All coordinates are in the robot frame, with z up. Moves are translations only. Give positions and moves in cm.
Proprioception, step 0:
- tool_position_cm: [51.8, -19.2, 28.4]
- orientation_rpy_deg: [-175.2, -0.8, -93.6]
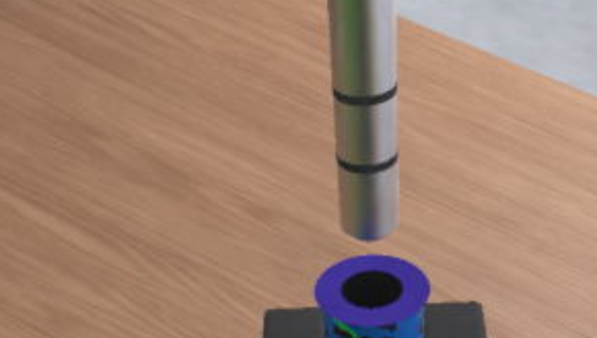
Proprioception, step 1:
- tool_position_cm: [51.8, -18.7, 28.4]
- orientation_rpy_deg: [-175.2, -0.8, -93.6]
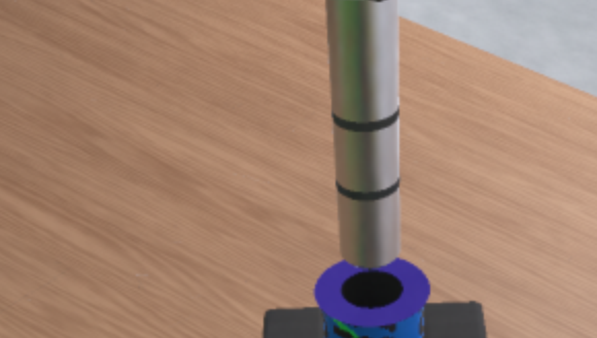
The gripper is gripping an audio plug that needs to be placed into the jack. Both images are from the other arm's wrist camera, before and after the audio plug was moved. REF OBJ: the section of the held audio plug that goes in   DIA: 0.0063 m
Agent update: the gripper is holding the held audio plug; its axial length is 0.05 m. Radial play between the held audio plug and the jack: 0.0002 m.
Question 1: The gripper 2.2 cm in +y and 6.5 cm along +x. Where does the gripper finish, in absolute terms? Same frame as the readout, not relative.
[58.3, -16.5, 28.4]
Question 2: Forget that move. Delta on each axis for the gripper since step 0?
[0.0, 0.5, 0.0]
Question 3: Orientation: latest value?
[-175.2, -0.8, -93.6]
